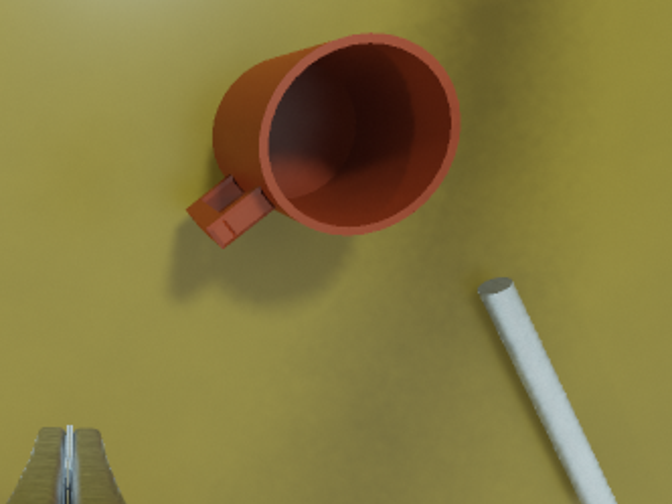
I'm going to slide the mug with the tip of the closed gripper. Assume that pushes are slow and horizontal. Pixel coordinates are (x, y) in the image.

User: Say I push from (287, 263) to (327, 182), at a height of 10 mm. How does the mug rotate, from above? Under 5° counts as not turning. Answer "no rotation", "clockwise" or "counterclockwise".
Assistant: counterclockwise
